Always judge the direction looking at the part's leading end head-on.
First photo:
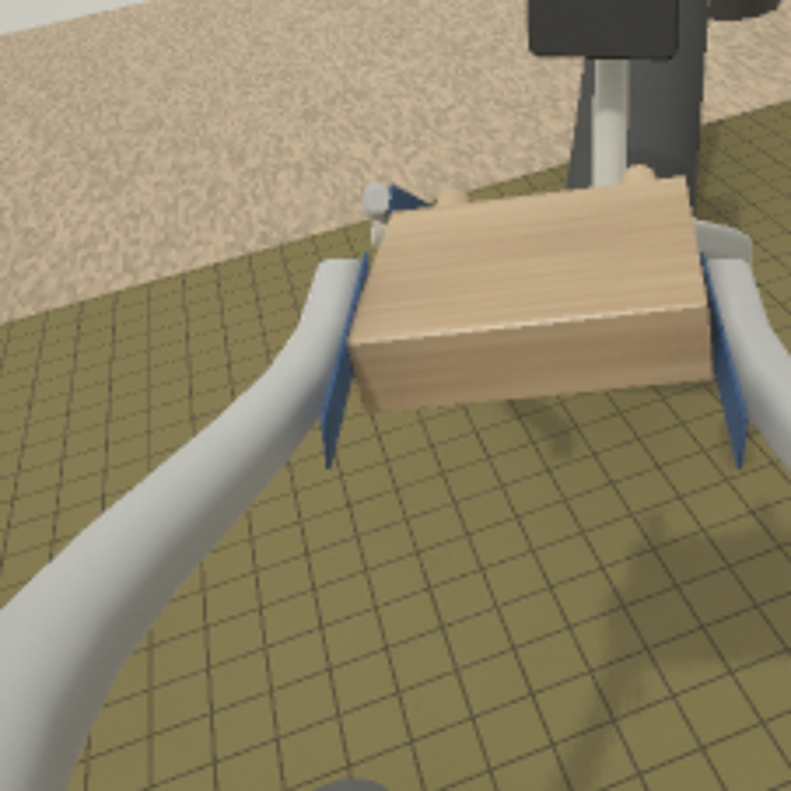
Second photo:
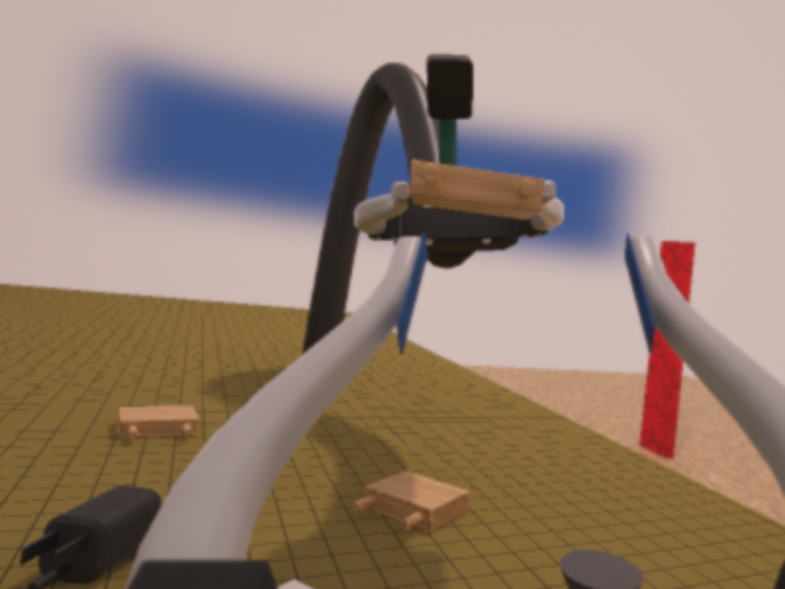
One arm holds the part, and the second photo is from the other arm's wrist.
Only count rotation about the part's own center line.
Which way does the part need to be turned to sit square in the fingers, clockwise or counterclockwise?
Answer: Counterclockwise

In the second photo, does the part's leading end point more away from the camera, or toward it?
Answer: Toward

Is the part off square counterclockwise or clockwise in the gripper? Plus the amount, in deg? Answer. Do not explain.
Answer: Clockwise, 9°
